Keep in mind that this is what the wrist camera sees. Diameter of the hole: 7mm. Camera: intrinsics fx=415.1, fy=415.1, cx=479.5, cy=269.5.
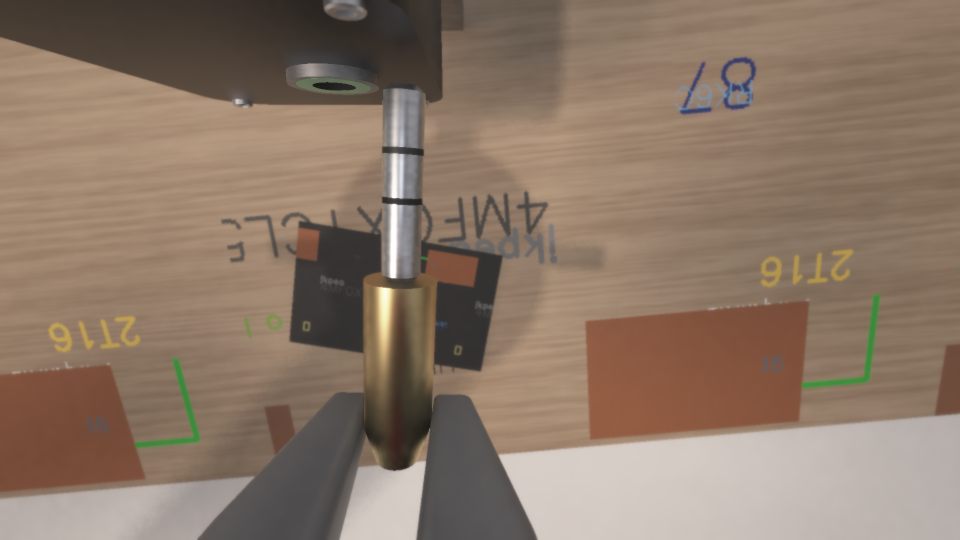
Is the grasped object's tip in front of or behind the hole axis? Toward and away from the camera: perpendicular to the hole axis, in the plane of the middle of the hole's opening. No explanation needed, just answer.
in front
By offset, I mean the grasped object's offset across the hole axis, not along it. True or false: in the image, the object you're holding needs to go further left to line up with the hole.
True
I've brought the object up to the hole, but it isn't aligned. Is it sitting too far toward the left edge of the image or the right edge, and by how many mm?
The right edge, 10.8 mm
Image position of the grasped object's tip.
[404, 86]
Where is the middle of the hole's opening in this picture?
[334, 86]
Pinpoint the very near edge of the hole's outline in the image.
[332, 82]
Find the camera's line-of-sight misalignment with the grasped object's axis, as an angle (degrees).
80
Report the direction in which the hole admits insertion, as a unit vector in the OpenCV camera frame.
[0.00, -0.98, -0.22]
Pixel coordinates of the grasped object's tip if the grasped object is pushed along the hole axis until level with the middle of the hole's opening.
[404, 75]
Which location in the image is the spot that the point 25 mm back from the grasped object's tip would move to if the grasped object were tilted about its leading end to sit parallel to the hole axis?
[410, 250]
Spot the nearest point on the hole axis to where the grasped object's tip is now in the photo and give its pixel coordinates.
[335, 95]
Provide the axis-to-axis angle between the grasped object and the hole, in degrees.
3
